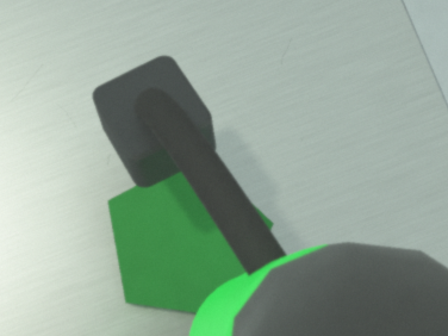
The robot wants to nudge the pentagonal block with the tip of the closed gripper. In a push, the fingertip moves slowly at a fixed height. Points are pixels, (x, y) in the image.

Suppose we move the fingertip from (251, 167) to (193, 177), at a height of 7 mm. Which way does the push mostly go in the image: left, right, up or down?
left

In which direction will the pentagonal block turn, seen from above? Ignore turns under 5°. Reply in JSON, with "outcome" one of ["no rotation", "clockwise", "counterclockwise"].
{"outcome": "counterclockwise"}
